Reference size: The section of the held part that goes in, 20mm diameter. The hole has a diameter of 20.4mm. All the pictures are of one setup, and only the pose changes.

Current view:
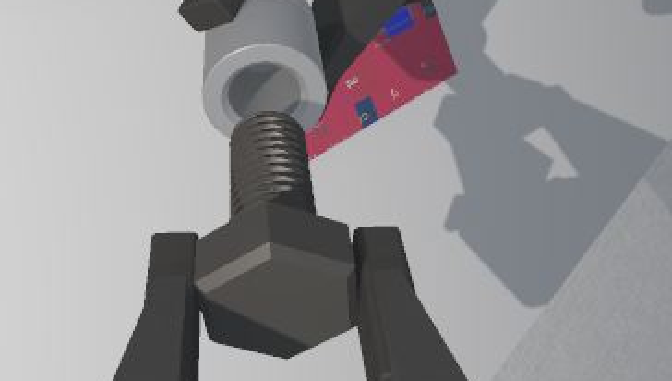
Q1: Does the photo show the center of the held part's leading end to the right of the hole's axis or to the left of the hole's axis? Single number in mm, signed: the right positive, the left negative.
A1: 0.0
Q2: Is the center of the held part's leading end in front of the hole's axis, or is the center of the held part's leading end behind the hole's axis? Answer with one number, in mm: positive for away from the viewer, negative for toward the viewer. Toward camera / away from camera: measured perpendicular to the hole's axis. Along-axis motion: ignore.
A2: 0.0
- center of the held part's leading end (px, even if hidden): [267, 139]
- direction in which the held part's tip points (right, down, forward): [-0.03, -0.60, 0.80]

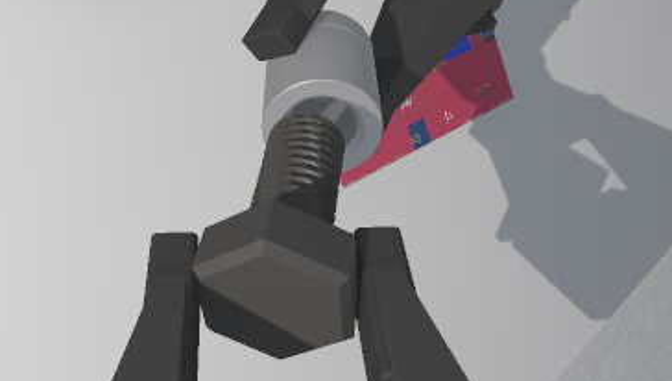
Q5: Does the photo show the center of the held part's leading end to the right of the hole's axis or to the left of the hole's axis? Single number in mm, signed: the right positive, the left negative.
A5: -4.1
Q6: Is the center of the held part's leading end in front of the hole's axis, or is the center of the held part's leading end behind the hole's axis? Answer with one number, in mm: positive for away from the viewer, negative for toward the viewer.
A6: -11.3
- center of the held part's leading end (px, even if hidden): [307, 141]
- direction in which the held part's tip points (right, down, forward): [0.18, -0.59, 0.79]

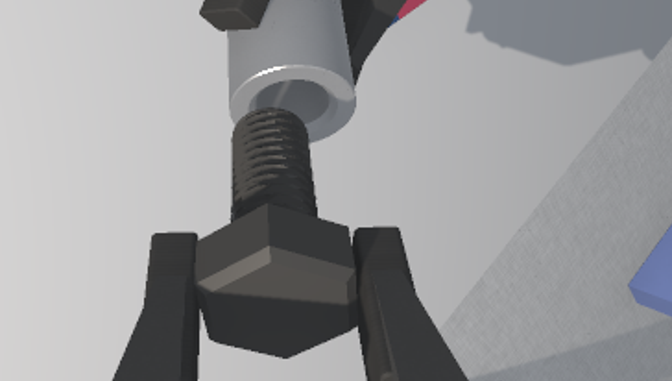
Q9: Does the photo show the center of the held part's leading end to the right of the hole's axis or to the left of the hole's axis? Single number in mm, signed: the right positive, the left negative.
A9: -6.6
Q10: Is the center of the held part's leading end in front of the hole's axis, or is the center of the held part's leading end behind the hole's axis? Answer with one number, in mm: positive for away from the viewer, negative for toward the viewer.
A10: -6.0
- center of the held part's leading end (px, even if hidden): [269, 135]
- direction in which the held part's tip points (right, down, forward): [-0.02, -0.63, 0.78]

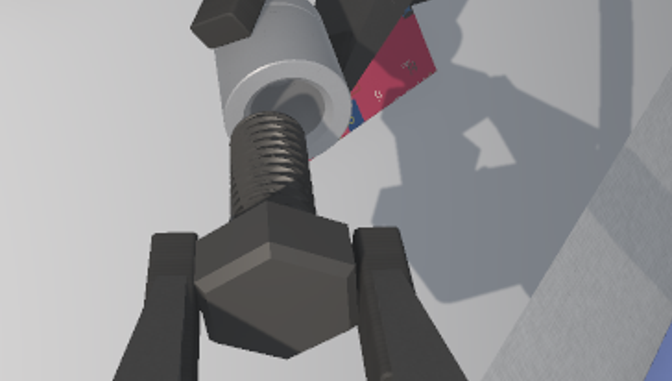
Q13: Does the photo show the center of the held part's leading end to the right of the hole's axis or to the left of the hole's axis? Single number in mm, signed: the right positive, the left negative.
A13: -6.7
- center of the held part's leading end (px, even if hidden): [267, 139]
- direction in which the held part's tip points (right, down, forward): [-0.03, -0.60, 0.80]

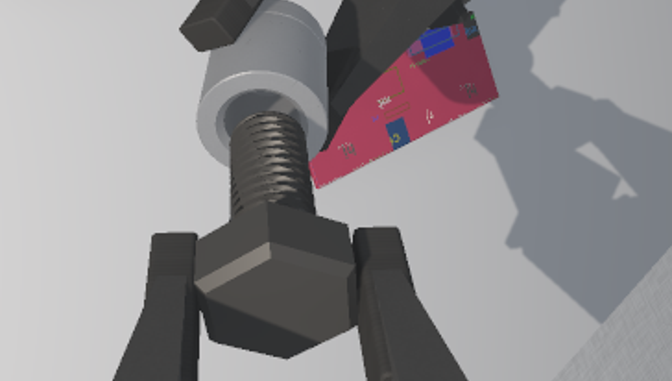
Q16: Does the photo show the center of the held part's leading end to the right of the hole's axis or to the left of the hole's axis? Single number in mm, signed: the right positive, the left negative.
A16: 1.9
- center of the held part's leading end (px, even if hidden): [267, 139]
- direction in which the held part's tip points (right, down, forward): [-0.03, -0.60, 0.80]

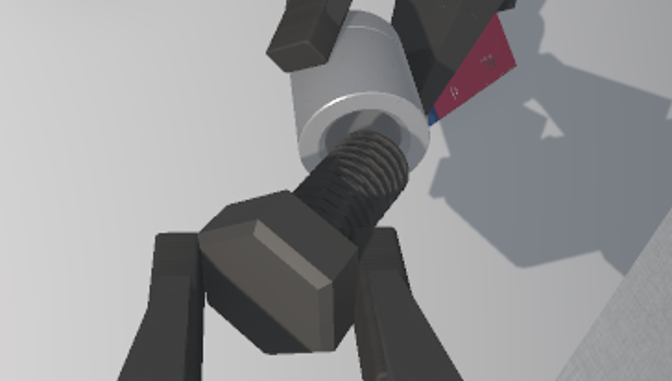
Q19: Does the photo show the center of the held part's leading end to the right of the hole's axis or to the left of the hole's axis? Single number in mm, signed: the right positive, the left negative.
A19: 1.4
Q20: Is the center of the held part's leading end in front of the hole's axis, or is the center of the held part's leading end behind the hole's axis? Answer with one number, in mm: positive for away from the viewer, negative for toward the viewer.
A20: -1.5
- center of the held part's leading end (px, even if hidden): [373, 162]
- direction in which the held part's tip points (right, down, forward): [0.53, -0.45, 0.72]

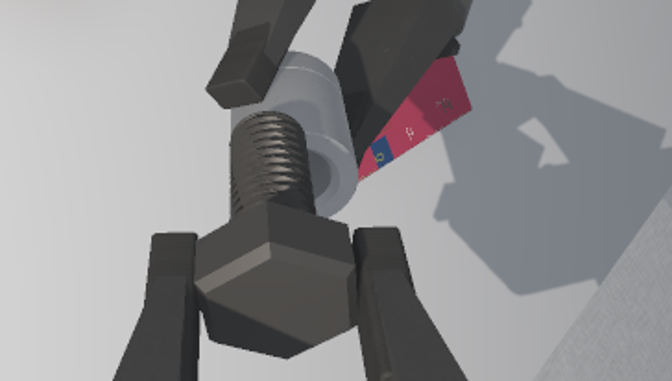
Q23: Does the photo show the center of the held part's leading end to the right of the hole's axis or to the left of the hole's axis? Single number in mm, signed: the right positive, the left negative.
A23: -6.2
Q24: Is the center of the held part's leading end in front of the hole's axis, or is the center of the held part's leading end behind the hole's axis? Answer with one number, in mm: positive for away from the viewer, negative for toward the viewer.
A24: -16.8
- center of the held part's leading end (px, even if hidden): [267, 139]
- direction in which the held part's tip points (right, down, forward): [-0.03, -0.60, 0.80]

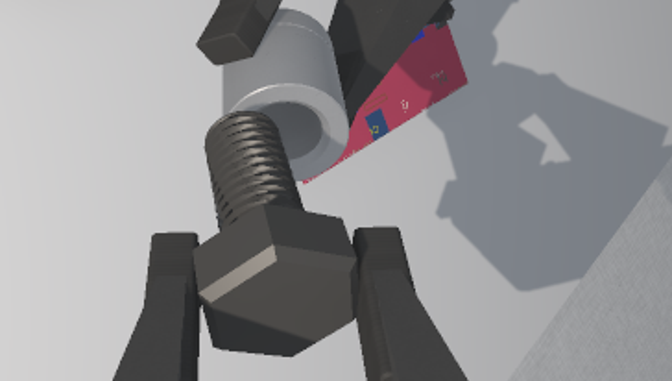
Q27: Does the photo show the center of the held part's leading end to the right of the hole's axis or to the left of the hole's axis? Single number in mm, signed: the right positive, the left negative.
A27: -11.6
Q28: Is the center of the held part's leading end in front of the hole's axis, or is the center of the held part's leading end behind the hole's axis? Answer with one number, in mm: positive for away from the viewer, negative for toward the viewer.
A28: -7.5
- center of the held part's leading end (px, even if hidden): [241, 139]
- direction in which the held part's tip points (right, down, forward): [-0.17, -0.61, 0.77]
